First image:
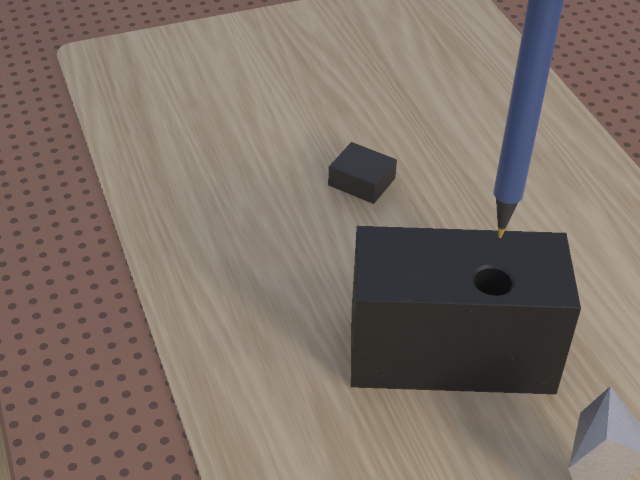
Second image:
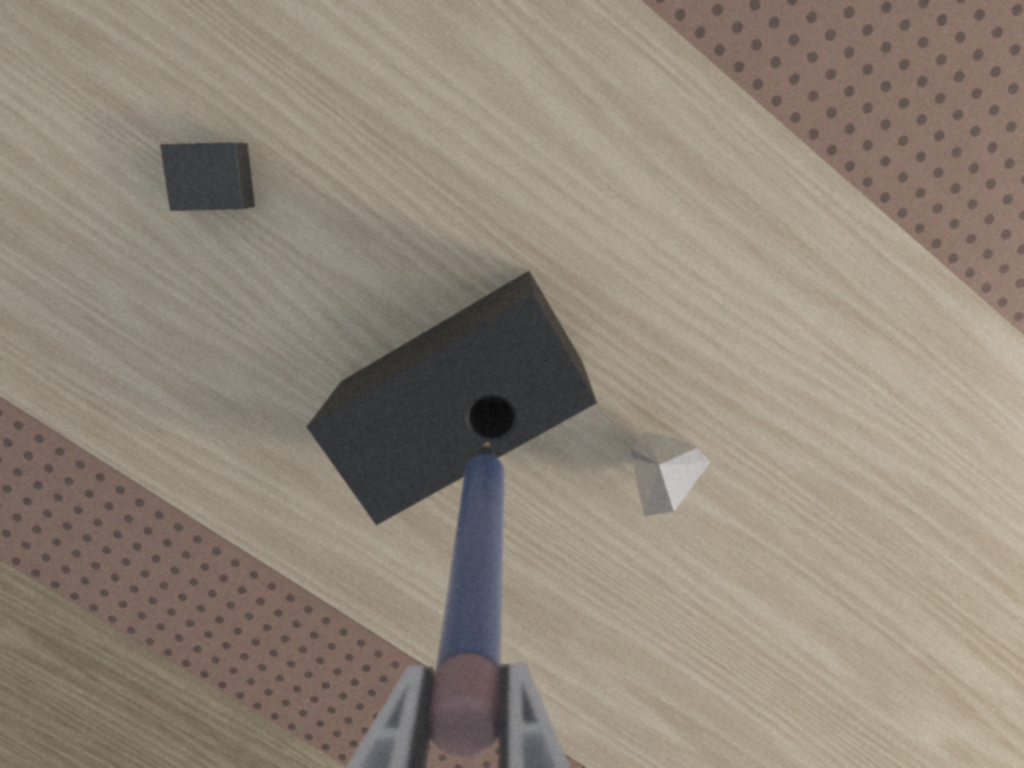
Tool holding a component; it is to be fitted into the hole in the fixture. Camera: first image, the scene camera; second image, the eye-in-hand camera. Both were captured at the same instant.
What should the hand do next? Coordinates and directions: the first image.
It's lined up and straight, so guide it straight in.
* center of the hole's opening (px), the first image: [493, 279]
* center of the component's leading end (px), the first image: [500, 236]
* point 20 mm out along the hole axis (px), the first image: [499, 247]
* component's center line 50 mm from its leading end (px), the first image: [517, 144]
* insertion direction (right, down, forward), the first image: [-0.02, 0.71, 0.70]
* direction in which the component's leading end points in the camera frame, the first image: [-0.02, 0.71, 0.70]
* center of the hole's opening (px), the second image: [491, 418]
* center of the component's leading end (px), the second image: [487, 444]
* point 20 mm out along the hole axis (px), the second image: [489, 437]
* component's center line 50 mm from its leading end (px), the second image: [481, 510]
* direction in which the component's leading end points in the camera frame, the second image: [-0.01, -0.28, 0.96]
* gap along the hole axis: 26.0 mm
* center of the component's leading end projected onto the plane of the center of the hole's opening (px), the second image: [489, 418]
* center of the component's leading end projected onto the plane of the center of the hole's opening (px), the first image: [491, 279]
